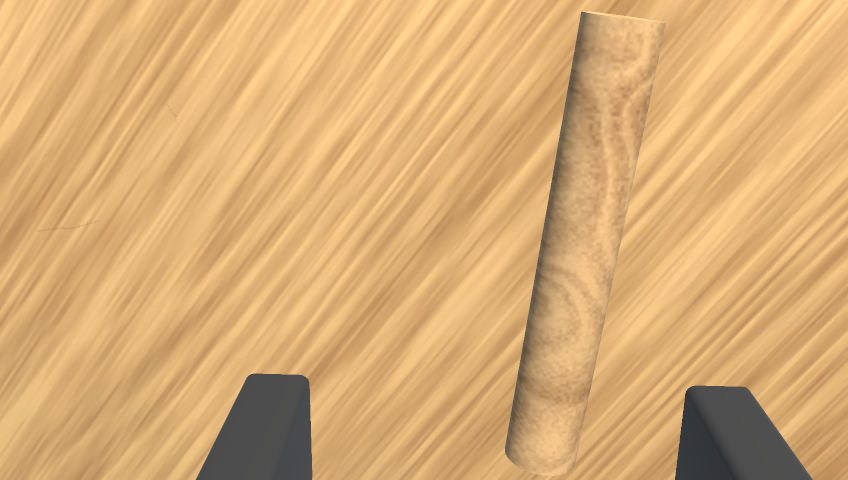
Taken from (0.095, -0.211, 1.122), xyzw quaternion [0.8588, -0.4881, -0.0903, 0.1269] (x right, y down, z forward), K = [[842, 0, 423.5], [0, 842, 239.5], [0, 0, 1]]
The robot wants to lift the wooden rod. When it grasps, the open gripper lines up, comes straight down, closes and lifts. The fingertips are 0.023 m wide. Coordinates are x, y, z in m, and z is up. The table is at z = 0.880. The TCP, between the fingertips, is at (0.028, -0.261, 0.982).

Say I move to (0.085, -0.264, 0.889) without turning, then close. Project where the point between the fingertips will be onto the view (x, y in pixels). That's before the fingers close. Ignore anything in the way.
(598, 104)

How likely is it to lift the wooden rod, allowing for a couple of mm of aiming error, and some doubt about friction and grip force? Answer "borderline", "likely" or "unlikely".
likely
